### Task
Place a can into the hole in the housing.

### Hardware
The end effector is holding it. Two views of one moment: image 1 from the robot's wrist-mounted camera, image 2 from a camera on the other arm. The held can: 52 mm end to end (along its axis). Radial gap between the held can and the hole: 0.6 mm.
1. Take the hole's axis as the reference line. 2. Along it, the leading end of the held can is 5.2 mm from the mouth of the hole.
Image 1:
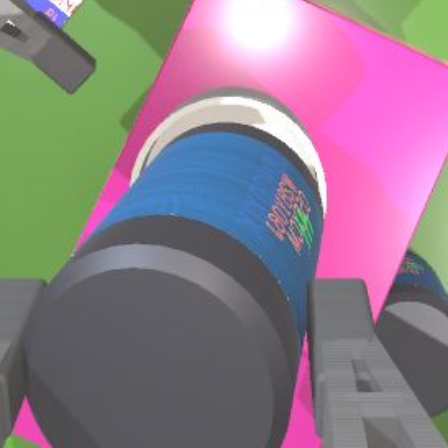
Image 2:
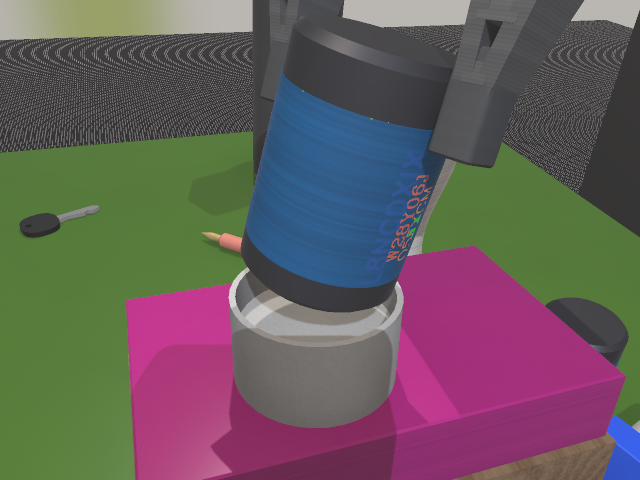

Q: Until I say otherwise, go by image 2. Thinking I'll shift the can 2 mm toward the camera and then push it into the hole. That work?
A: Not yet. Swing the can's rear end 14° left, pivoting on its leading end. Then make that move, and guide it straight in.
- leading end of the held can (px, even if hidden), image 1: (232, 208)
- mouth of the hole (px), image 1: (227, 196)
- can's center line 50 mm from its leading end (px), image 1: (151, 381)
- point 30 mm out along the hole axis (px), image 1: (219, 242)
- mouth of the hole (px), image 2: (316, 291)
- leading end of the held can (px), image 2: (316, 268)
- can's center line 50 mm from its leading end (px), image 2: (385, 49)
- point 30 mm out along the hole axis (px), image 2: (318, 169)
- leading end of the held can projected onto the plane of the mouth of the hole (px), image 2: (316, 287)
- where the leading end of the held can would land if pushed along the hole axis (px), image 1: (233, 202)
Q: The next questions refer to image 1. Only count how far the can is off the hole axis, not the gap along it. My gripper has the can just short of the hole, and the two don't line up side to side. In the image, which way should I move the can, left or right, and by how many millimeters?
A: Left, 1 mm
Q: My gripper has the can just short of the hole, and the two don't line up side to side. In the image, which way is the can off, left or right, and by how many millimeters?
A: Right, 1 mm
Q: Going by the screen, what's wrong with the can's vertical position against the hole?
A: It's low
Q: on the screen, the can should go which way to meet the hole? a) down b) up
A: b
